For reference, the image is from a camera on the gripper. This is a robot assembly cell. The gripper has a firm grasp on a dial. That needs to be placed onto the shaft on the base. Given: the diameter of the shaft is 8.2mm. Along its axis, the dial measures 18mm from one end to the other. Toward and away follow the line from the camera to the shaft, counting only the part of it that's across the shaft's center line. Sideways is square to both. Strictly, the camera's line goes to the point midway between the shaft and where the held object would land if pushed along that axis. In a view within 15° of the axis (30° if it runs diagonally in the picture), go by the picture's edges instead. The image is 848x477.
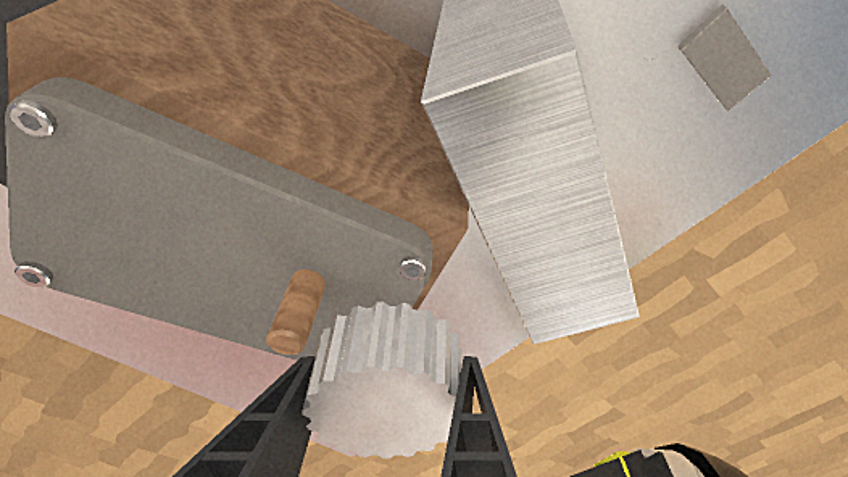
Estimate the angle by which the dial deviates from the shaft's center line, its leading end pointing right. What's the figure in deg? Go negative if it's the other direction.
-3
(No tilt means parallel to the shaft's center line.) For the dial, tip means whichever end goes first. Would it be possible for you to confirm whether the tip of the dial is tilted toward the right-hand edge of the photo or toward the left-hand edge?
It is tilted toward the left-hand edge.
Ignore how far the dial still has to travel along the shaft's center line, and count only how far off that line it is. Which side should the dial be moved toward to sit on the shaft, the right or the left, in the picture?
left
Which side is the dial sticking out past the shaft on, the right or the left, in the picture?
right
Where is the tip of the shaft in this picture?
(284, 345)
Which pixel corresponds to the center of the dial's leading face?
(392, 352)
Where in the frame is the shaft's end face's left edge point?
(269, 342)
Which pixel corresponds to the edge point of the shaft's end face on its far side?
(283, 354)
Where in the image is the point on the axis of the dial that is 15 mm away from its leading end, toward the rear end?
(387, 405)
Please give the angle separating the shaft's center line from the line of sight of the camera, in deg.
50°
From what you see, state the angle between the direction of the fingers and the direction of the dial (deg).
7°
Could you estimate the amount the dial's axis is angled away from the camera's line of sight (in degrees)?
48°
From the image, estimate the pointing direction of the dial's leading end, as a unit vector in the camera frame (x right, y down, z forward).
[-0.13, -0.68, 0.72]
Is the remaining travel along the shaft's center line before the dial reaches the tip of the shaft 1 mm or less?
Yes
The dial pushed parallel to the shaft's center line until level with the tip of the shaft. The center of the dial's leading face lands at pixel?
(393, 349)
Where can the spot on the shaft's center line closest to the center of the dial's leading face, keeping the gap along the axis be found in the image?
(283, 348)
